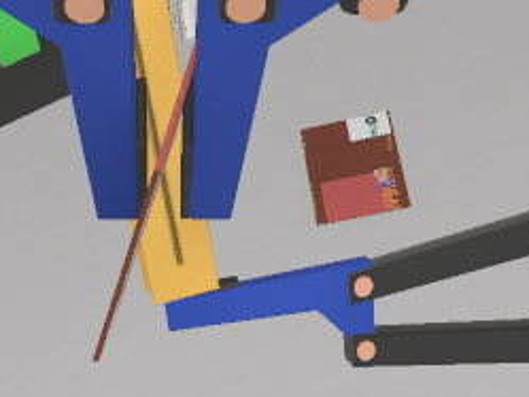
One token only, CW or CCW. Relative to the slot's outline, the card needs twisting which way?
CCW

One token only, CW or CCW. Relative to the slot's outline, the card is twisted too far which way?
CW

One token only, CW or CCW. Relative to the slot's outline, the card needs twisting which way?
CCW

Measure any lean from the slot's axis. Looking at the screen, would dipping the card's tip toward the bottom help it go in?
No

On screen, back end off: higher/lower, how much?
Higher, 3°

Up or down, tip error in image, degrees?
Down 3°

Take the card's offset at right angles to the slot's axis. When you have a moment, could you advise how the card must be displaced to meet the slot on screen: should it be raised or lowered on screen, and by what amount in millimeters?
Raised, 8.1 mm

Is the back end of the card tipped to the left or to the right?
left

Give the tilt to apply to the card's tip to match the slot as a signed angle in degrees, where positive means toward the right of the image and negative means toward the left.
-3°

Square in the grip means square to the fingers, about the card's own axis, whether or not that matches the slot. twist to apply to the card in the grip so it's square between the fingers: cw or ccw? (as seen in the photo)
ccw

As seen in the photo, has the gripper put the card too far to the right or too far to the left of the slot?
It has put it too far to the right.
